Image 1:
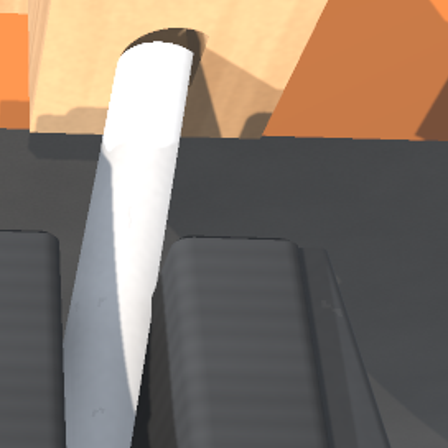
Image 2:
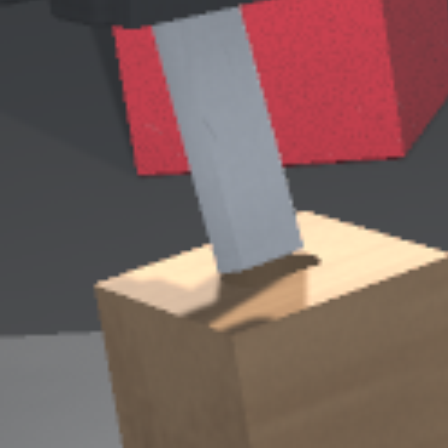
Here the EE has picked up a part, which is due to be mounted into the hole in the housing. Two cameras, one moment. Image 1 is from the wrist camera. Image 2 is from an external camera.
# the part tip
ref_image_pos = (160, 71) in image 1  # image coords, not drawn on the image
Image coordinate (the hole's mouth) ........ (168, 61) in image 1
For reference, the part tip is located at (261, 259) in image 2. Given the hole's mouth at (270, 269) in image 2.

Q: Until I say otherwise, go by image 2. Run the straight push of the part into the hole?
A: No. Swing the part's tail end 6° to the right and 9° nearer to the camera, pivoting on its tip. Move the part 0.7 mm to the right. Then push it straight in.

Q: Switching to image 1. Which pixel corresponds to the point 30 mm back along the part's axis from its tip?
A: (105, 388)

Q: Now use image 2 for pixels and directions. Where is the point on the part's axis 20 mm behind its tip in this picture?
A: (197, 24)

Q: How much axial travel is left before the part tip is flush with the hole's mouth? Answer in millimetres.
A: 0.9 mm

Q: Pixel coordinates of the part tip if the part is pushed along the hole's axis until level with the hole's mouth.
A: (262, 269)

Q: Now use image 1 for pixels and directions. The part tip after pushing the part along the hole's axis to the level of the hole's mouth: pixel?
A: (159, 63)
